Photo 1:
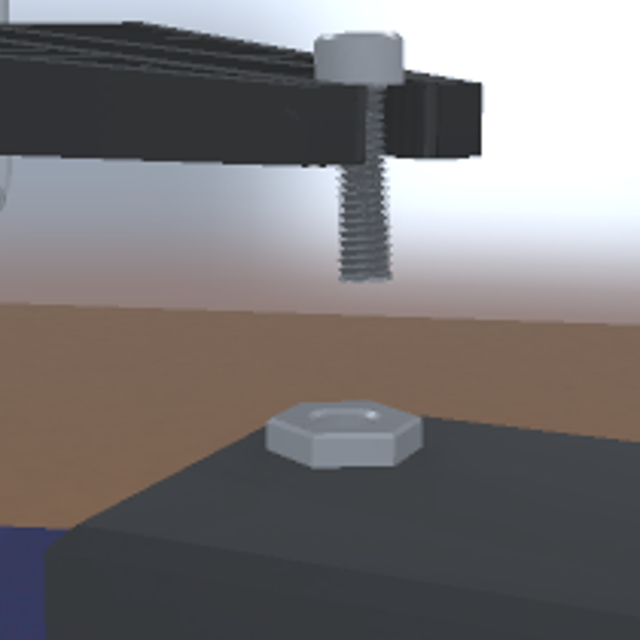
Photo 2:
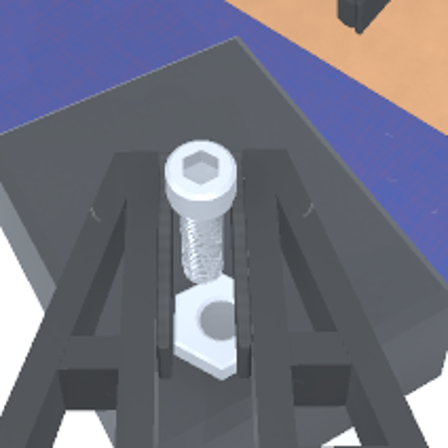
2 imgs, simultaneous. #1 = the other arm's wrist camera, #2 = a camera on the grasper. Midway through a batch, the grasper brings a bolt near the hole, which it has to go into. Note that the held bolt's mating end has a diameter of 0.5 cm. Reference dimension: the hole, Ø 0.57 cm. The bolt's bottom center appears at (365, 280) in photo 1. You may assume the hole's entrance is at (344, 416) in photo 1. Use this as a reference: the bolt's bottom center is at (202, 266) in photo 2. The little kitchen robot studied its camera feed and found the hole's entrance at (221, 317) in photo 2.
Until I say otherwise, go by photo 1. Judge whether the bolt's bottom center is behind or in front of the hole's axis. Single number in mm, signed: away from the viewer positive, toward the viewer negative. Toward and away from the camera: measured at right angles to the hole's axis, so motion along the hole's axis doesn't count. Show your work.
Photo 1: bottom at (365, 280), hole at (344, 416)
Photo 2: bottom at (202, 266), hole at (221, 317)
Let g be the gap along the axis, d the offset away from photo 1's camera, and s the offset to the right in photo 1
s ≈ 1.6 mm
In photo 1 it looks 12.1 mm out along the axis: 0.97 g + 0.25 d = 12.1
In photo 2 it looks 5.9 mm out along the axis: 0.51 g - 0.68 d + 0.52 s = 5.9
Solving: g = 12.1 mm, d = 1.6 mm
Final answer: 1.6
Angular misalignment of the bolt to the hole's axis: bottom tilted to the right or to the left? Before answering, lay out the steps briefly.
Bottom at (365, 280)
20 mm back along its center line: (358, 50)
If it were straight, that would be at (370, 50)
The difference has a component of 12.0 px to the left
At about 11.58 px/mm, that's 12.0 / 11.58 = 1.0 mm
Its tail end leans asin(1.0 / 20) = 3° that way, so its bottom points to the right
Final answer: Right
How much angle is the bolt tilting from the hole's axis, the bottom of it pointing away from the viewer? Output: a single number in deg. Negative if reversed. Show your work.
If it were straight, the bolt would be seen about 81° from end-on
It's seen about 84° from end-on
Its tail end leans 84 - 81 = 3° away from the viewer, so its bottom points toward the viewer
Final answer: -3
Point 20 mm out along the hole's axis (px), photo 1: (349, 192)
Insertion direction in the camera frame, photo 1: [-0.01, 0.98, 0.19]
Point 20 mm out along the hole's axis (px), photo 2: (221, 225)
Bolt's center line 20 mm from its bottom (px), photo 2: (200, 174)
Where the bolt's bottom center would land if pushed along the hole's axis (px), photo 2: (203, 319)
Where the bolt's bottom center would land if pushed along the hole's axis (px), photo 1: (362, 412)
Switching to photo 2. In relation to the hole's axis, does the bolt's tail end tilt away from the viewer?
No
